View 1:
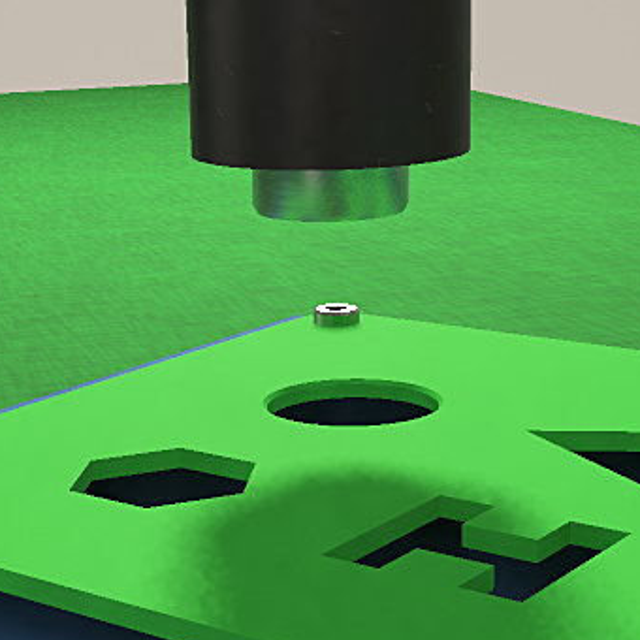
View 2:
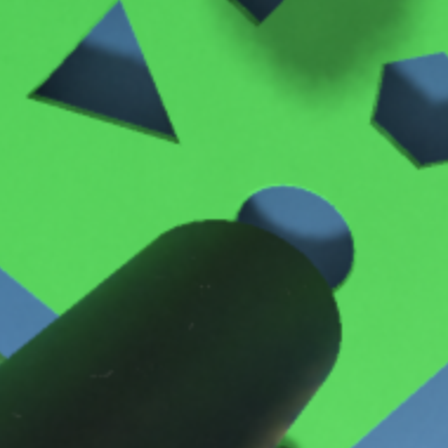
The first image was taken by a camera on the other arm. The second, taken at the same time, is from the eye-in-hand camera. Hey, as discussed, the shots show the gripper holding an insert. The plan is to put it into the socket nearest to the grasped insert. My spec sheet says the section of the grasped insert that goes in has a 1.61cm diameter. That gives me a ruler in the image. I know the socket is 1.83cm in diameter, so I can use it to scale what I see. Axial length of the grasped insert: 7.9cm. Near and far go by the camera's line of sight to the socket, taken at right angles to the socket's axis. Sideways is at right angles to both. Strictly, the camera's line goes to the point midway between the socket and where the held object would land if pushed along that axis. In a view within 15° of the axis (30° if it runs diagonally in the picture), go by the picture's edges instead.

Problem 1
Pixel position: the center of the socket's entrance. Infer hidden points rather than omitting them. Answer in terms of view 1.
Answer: (352, 401)
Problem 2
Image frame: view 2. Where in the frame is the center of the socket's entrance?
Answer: (292, 244)
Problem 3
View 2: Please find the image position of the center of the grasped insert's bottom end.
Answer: (252, 300)
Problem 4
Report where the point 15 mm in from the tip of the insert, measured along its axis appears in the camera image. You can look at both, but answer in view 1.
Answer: (328, 60)
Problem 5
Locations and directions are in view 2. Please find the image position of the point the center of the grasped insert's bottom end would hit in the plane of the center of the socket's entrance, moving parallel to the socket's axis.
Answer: (306, 244)
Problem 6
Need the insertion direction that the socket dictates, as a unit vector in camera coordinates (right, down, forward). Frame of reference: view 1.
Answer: [0.03, 0.96, 0.29]
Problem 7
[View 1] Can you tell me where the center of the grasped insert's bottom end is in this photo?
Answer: (330, 209)
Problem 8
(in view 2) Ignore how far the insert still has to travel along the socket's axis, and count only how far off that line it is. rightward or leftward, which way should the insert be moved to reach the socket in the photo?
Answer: leftward
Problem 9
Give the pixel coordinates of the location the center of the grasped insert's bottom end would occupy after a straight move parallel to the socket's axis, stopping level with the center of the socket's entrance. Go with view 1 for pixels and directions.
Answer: (333, 402)
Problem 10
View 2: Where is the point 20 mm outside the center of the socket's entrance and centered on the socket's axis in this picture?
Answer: (238, 298)
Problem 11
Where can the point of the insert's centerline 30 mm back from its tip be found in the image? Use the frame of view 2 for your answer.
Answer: (152, 404)
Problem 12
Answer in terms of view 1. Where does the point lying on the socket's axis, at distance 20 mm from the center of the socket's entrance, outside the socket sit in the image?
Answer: (350, 214)
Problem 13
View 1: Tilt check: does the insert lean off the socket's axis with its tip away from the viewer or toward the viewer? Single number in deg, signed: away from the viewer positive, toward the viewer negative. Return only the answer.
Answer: 0
